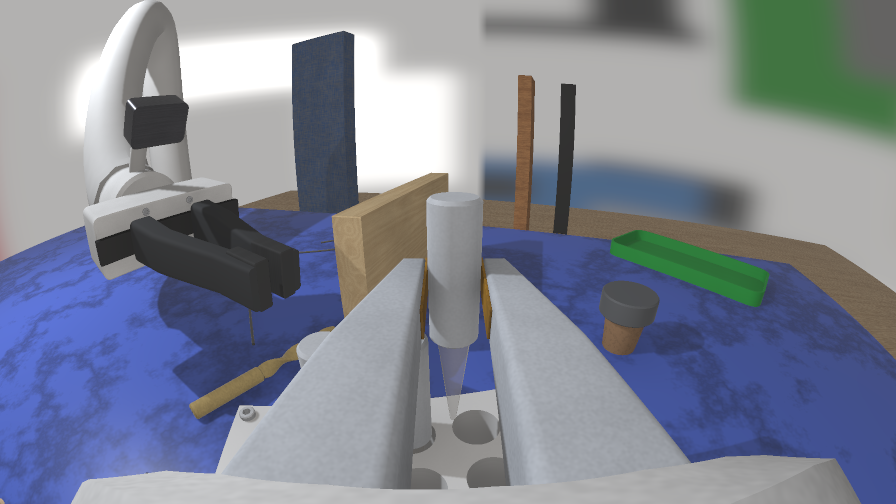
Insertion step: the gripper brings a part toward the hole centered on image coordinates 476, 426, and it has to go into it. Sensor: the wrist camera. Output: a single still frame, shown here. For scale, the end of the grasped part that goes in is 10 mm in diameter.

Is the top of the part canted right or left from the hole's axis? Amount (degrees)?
0°

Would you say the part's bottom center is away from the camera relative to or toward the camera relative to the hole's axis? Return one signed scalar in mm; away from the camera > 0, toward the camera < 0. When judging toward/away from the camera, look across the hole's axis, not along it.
2

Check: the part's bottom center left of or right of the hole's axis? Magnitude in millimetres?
Left, 8 mm

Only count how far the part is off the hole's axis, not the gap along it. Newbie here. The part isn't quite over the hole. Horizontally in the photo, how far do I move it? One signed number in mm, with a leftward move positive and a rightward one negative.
-8 mm

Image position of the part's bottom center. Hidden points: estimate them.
[452, 418]

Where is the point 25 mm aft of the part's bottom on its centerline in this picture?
[453, 364]

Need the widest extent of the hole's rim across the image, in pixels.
48 px

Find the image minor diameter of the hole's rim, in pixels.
35 px

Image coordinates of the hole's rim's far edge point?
[476, 409]

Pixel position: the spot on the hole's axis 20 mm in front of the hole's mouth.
[479, 385]

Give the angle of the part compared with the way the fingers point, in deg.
97°

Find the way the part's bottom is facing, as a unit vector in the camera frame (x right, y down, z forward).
[0.00, 0.94, 0.35]

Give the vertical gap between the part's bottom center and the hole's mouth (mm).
2 mm

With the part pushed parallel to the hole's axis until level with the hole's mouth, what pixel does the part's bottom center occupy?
[452, 421]

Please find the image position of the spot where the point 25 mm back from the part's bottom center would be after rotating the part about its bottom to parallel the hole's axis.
[453, 364]
